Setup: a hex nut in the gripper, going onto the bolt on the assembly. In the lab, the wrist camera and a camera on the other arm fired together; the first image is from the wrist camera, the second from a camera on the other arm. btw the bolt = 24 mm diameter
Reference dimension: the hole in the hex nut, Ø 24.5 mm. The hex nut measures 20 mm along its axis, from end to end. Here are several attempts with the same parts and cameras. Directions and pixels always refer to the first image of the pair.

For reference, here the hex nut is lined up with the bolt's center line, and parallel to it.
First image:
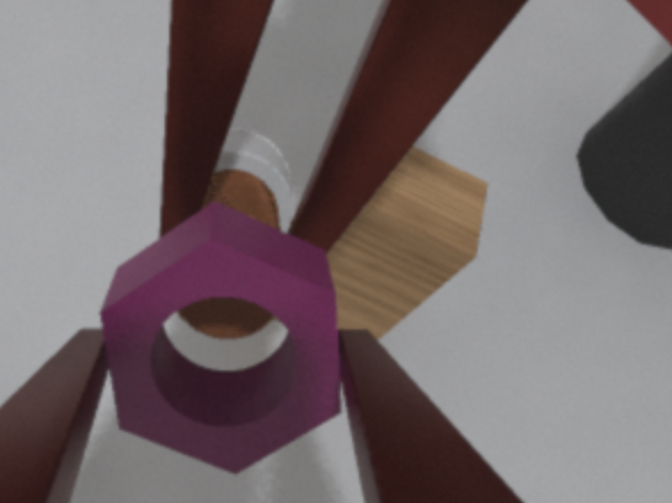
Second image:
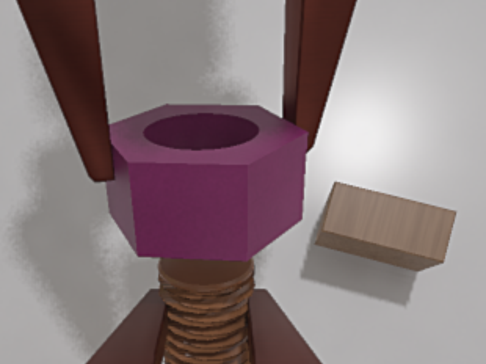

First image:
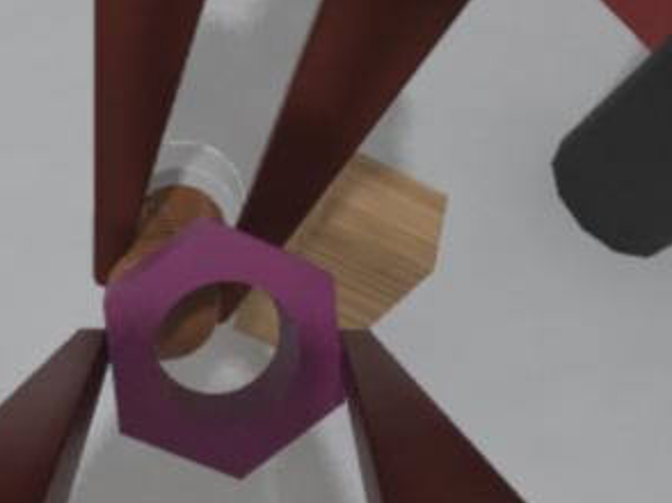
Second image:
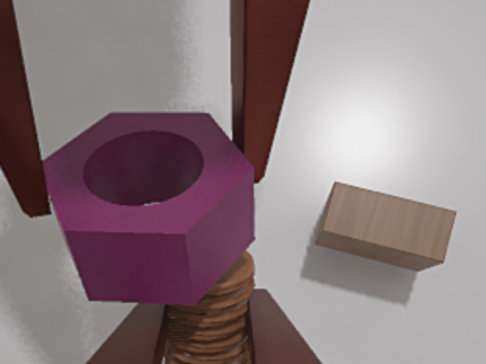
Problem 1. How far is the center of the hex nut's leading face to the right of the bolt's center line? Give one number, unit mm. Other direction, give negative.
11.1
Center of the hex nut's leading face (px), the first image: (215, 330)
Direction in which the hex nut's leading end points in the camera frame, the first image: [-0.13, -0.14, 0.98]
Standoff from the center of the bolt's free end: 7.9 mm

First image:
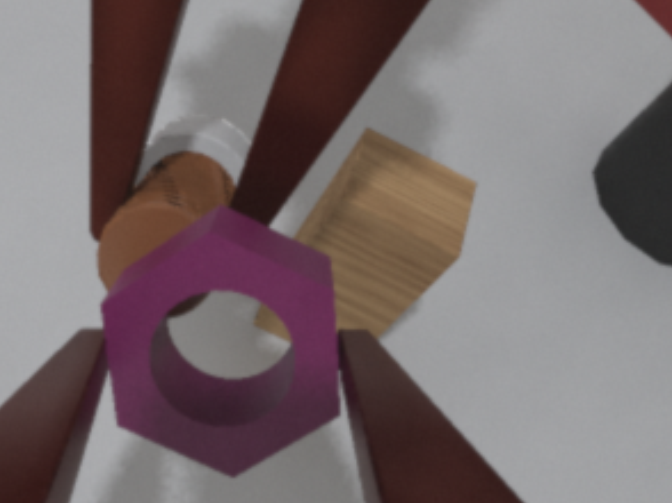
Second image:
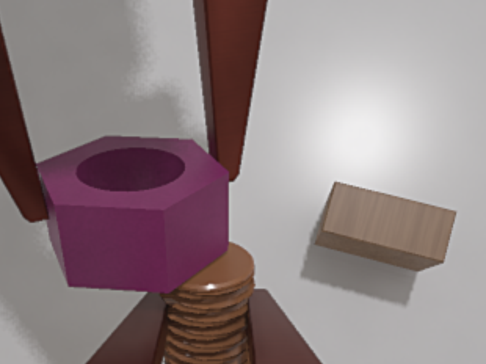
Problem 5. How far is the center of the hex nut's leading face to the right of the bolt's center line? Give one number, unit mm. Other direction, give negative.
16.6
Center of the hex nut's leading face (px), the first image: (231, 319)
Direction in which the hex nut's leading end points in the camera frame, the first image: [0.06, -0.30, 0.95]
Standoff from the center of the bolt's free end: 1.5 mm

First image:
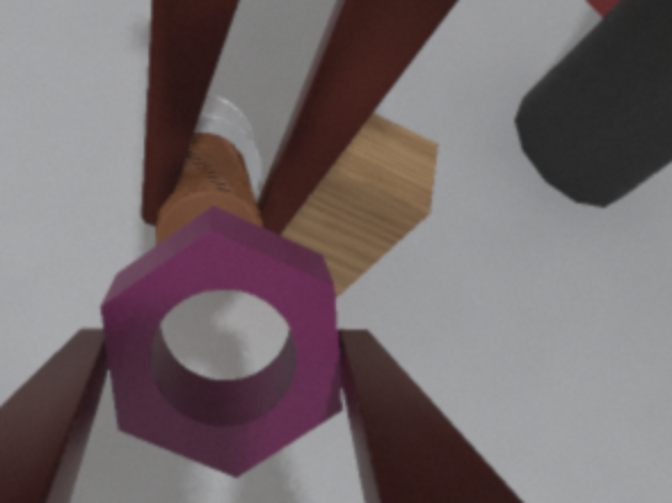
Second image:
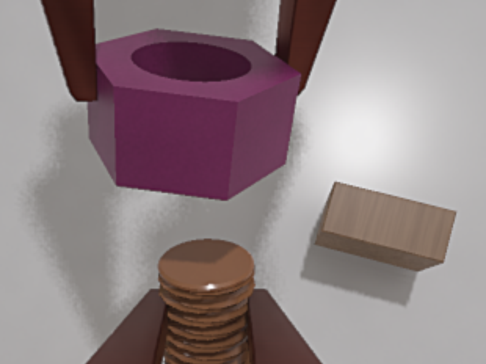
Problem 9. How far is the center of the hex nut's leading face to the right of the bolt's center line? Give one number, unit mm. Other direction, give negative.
1.3
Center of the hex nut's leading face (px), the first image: (225, 320)
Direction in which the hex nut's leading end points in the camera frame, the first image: [-0.01, -0.29, 0.96]
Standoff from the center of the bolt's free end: 25.2 mm
